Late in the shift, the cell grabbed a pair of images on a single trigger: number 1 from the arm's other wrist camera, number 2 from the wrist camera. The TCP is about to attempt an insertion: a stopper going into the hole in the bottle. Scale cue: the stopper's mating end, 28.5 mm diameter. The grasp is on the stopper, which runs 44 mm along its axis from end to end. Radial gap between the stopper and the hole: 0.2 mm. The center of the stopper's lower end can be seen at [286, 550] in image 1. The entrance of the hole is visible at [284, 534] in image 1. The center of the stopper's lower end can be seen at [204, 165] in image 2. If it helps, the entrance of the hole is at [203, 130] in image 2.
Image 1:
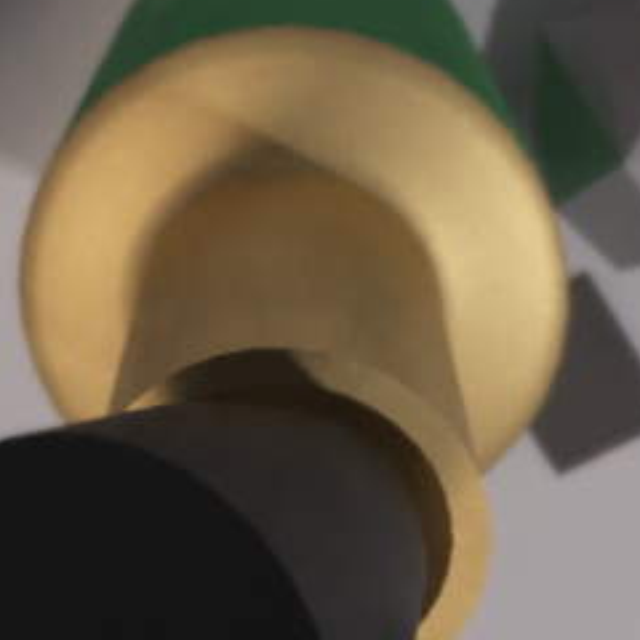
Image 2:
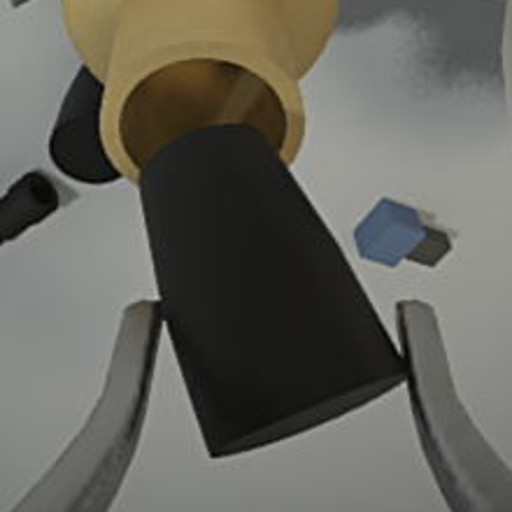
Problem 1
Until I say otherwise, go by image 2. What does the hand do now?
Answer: Tilt the stopper's back end 17 degrees left and 20 degrees toward the camera, pivoting on its tip. Move the stopper 2.6 mm toward the camera. Then slide it straight in.
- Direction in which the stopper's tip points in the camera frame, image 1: [0.36, 0.15, 0.92]
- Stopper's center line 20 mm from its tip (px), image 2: [248, 272]
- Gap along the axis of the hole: 6.2 mm
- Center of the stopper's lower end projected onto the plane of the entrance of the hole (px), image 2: [203, 142]
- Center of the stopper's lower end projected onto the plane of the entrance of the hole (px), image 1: [286, 507]
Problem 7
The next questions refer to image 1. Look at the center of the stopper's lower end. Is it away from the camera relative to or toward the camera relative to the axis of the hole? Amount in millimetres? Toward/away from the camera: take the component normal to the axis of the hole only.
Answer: Toward, 2.6 mm
